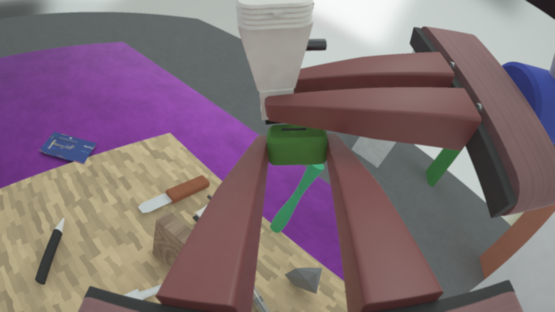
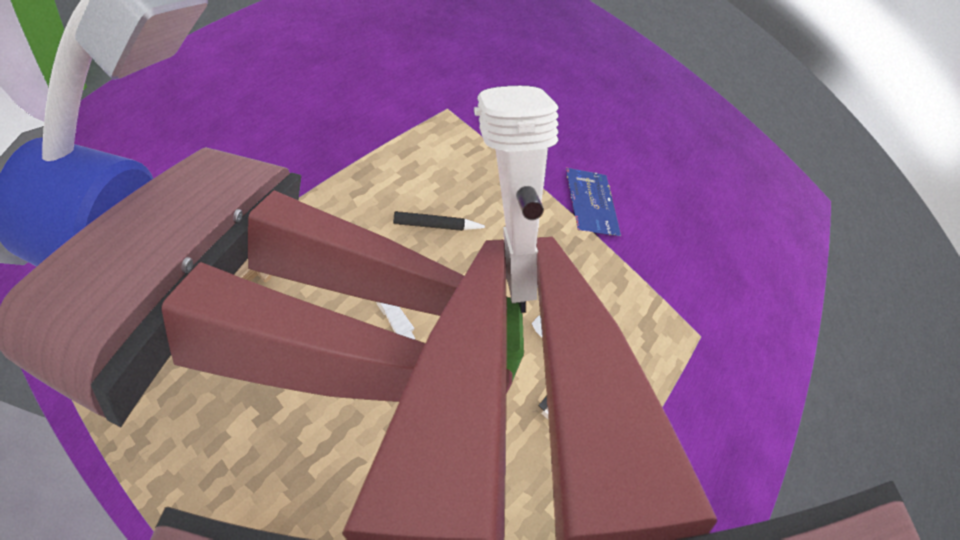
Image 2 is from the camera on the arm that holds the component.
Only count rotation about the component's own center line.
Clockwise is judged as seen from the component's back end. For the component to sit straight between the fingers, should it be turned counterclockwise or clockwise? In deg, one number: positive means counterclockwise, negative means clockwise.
-8

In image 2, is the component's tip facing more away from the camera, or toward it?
away

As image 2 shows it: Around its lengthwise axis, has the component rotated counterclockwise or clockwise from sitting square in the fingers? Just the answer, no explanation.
counterclockwise
